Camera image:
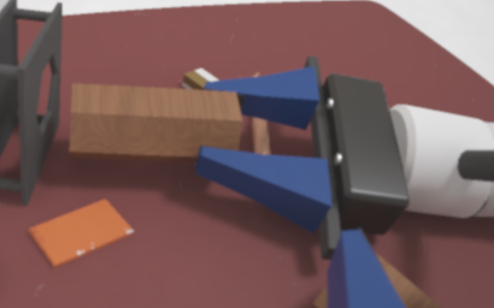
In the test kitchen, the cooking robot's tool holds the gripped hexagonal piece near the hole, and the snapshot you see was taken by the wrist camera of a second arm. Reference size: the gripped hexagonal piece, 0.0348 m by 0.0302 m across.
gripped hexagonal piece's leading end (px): (70, 121)
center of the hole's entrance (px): (47, 94)
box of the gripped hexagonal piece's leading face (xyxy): [69, 84, 72, 156]
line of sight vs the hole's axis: 78 degrees
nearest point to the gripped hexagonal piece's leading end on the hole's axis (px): (73, 98)
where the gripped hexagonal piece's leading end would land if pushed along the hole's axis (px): (45, 117)

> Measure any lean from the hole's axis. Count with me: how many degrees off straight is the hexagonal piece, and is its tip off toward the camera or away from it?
9 degrees, toward the camera.

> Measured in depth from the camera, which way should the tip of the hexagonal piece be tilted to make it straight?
Away from the camera

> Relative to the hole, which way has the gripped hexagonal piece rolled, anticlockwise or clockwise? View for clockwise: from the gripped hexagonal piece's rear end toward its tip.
anticlockwise

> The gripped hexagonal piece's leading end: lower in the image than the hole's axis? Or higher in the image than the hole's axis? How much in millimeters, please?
lower, 10 mm

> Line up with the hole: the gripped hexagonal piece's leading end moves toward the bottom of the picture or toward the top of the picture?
up

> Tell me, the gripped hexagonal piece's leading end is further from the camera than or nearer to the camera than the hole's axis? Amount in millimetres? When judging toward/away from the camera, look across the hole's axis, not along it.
Unclear from this view: probably between 4 mm nearer and 7 mm further. A closer look or another angle would help.

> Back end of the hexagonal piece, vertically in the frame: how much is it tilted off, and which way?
6°, up

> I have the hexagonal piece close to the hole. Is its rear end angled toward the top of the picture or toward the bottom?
Top
